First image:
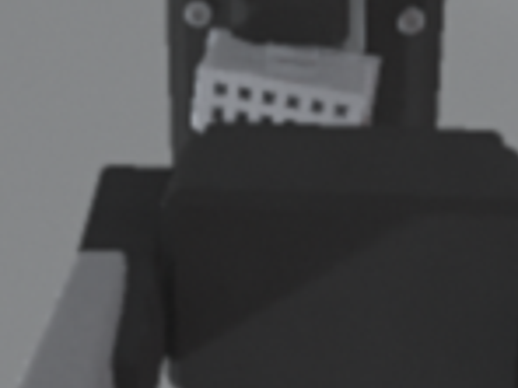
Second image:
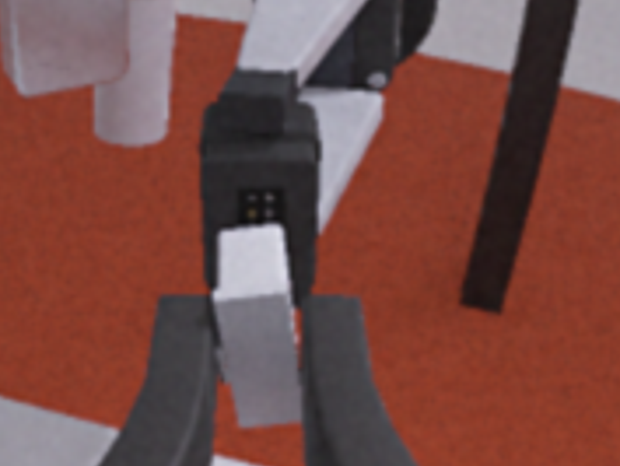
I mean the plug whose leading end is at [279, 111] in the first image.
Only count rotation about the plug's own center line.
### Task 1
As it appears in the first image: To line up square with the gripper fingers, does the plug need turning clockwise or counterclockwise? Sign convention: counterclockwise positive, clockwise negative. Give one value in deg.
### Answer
7
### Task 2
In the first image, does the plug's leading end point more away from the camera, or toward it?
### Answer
Toward
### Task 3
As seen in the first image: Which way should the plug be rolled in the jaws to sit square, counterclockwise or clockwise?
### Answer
Counterclockwise
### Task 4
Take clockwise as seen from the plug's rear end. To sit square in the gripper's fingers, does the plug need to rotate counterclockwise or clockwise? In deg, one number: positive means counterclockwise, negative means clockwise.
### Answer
-7
